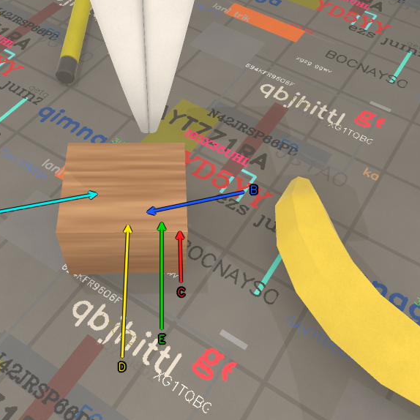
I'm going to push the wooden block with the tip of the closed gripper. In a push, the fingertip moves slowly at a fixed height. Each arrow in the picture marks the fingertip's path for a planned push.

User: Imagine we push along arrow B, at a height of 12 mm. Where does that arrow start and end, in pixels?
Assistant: From (243, 192) to (148, 212)

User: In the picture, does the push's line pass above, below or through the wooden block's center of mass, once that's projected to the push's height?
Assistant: Through it

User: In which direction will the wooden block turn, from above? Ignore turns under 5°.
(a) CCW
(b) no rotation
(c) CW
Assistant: b
